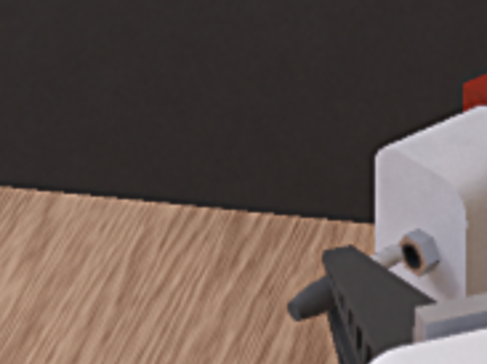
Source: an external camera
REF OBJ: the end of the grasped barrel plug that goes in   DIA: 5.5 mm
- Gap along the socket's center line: 7.1 mm
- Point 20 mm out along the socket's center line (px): (356, 282)
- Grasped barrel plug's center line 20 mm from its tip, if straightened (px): (342, 278)
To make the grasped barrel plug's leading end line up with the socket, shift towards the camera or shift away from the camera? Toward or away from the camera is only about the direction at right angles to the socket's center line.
Away
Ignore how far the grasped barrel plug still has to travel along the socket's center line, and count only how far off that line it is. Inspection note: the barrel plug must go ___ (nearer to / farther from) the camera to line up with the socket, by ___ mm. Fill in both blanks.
Farther from, 6.2 mm
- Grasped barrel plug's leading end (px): (399, 251)
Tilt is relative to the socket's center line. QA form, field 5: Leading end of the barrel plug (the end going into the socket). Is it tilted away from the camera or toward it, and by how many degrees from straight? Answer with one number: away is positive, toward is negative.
-3°
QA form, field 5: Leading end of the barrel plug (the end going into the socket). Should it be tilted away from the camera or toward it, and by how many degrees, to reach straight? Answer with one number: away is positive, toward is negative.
3°
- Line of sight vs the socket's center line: 57 degrees
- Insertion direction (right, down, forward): [0.74, -0.35, 0.57]
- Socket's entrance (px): (411, 256)
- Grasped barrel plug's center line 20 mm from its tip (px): (342, 283)
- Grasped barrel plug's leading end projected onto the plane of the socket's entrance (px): (418, 242)
